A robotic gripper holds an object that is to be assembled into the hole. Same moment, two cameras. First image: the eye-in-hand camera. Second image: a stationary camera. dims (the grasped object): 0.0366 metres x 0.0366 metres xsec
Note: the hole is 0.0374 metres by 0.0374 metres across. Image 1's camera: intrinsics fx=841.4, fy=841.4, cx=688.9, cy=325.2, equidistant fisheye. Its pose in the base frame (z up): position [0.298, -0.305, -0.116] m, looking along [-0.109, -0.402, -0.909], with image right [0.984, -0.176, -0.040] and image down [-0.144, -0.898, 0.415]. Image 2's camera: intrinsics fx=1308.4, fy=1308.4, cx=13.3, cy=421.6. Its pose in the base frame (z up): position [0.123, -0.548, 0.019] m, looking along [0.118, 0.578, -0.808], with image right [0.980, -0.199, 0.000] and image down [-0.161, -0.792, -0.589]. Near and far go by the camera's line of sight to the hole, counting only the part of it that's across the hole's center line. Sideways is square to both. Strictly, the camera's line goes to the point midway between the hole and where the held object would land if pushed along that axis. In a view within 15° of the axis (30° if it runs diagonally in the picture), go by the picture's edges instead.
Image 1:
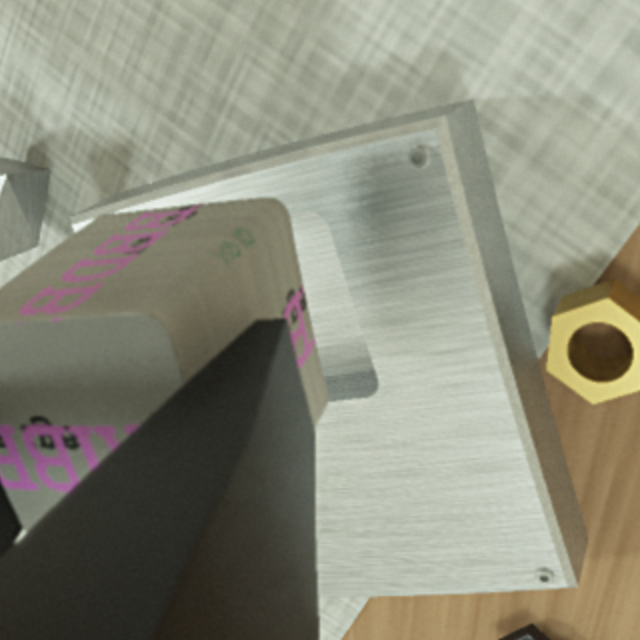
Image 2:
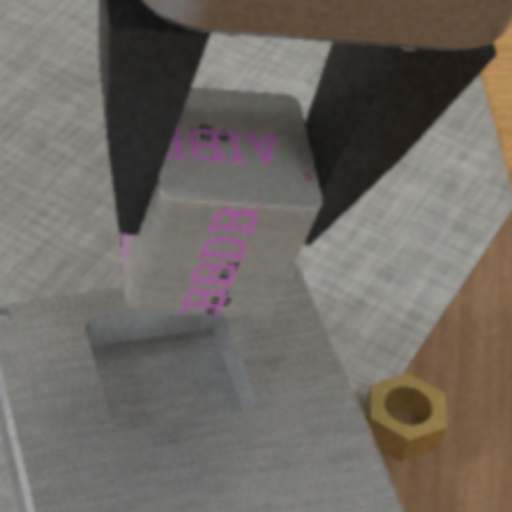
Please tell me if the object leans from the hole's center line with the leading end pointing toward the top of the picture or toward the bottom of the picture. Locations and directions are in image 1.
up
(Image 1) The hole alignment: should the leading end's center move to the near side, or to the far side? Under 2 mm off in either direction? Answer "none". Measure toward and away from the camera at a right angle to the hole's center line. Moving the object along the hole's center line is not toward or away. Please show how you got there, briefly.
Image 1: leading end at [206, 315], hole at [271, 319]
Image 2: leading end at [192, 258], hole at [168, 363]
Let g be the gap along the axis, d the offset away from image 1's camera, and s the offset downward in image 1
s ≈ -7.9 mm
In image 1 it looks 7.5 mm out along the axis: 0.62 g + 0.78 d + 0.03 s = 7.5
In image 2 it looks 26.6 mm out along the axis: 0.63 g - 0.55 d - 0.55 s = 26.6
Solving: g = 26.0 mm, d = -10.7 mm
=> far side
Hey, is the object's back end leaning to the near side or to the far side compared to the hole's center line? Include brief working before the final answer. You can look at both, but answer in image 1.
Leading end at [206, 315]
30 mm back along its center line: [118, 417]
If it were straight, that would be at [95, 409]
The difference has a component of 11.1 px to the near side
At about 4.63 px/mm, that's 11.1 / 4.63 = 2.4 mm
Its back end leans asin(2.4 / 30) = 5° that way, so its leading end points to the far side
=> near side
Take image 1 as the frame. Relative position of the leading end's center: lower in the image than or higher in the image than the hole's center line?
higher
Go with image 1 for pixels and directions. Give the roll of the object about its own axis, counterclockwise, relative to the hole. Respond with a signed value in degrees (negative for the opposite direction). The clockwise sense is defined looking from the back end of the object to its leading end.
-9
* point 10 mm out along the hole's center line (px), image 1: [246, 342]
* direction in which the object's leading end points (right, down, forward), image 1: [-0.08, -0.45, 0.89]
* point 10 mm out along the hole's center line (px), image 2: [172, 338]
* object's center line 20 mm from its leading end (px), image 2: [212, 202]
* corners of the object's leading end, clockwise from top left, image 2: [114, 199], [254, 208], [274, 319], [126, 312]
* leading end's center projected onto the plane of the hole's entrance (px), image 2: [181, 325]
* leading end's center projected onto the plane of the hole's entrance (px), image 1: [280, 257]
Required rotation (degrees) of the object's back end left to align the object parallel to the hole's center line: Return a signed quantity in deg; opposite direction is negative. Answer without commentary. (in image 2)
7
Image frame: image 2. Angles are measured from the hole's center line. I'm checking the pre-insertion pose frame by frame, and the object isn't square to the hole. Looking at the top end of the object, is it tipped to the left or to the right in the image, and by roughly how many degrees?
To the right, about 7°
